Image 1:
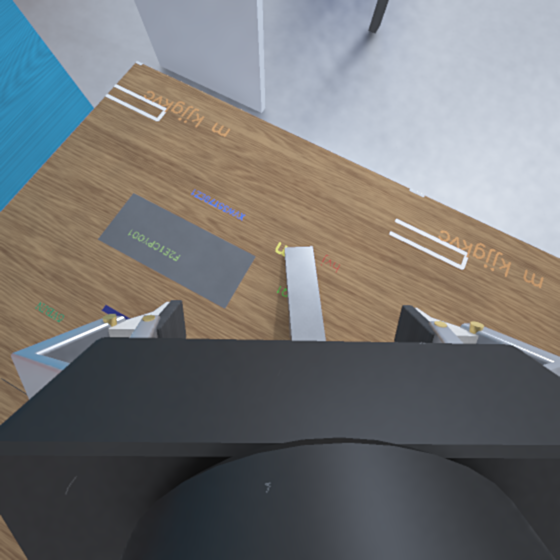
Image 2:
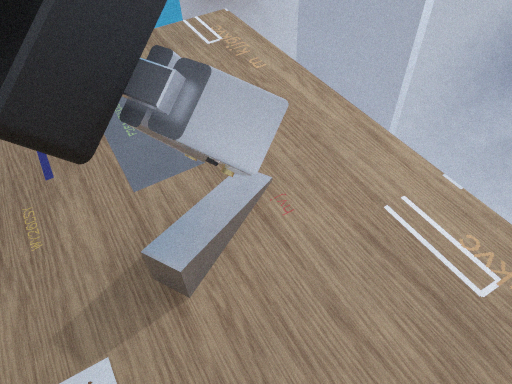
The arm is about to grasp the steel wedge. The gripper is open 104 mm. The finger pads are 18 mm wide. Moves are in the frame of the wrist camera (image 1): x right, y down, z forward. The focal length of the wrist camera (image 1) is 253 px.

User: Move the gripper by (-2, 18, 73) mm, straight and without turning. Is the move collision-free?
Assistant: Yes

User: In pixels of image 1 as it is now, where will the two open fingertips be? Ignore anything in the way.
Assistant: (217, 327) and (350, 330)
